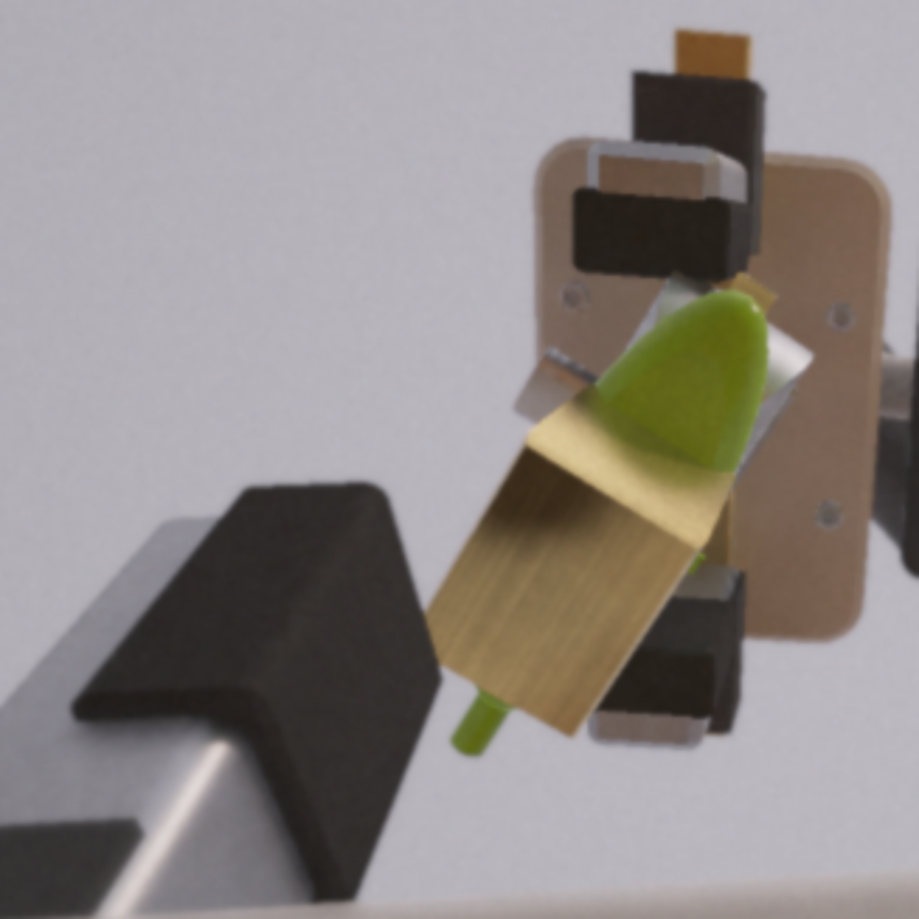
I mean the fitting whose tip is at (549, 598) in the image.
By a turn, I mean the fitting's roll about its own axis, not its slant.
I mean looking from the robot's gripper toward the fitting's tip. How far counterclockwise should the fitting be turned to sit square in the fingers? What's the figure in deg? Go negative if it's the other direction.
-30

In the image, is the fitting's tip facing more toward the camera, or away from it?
toward

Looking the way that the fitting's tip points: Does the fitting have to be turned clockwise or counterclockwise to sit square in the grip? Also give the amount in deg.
clockwise, 30°

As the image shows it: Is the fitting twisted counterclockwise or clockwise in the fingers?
clockwise

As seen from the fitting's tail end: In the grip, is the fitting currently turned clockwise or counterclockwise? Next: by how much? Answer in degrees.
counterclockwise, 30°
